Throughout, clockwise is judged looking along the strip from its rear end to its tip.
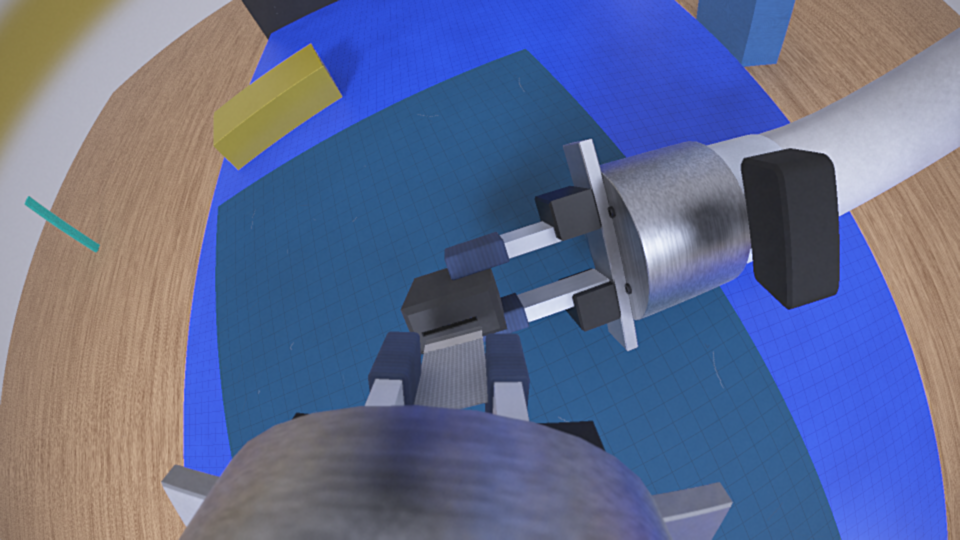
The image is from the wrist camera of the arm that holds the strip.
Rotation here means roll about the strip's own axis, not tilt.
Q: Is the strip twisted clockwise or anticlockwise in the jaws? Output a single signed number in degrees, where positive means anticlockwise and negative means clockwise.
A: 16
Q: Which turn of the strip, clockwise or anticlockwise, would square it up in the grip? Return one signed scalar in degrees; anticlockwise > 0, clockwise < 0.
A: -16
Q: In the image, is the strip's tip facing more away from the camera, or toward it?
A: away
